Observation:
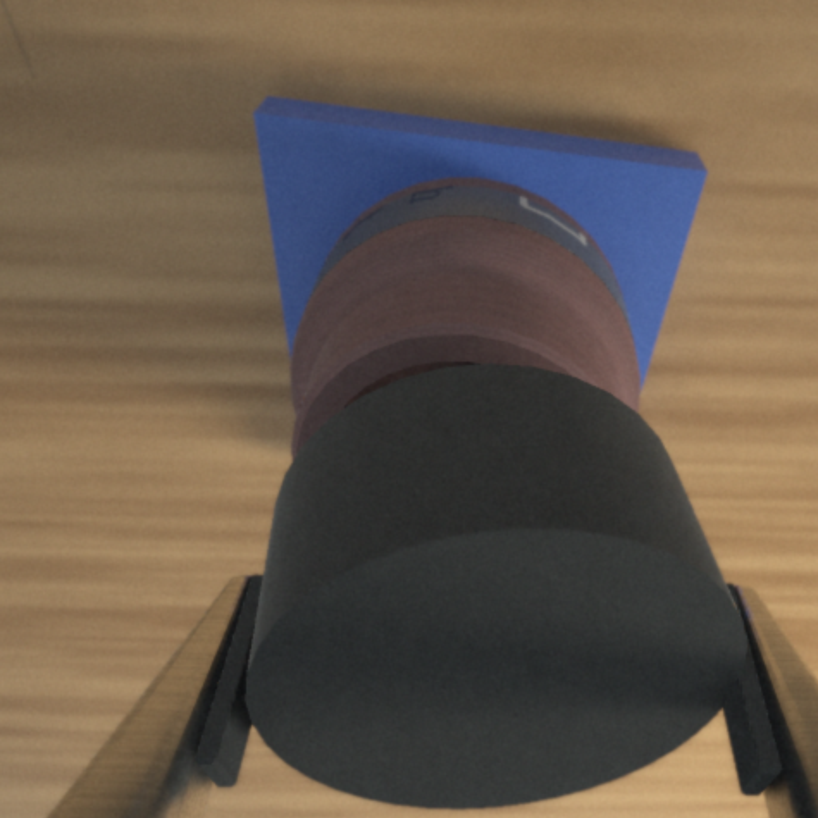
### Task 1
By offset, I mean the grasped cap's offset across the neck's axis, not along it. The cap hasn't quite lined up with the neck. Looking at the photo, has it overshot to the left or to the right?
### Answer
It has overshot to the right.

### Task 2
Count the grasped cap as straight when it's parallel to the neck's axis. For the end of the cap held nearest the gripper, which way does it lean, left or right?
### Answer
right

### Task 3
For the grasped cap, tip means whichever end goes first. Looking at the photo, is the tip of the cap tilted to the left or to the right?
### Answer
To the left.

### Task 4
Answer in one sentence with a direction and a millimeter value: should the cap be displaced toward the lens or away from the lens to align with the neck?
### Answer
It should be displaced 0.9 mm toward the lens.

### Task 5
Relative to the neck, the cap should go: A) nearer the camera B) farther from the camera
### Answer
A
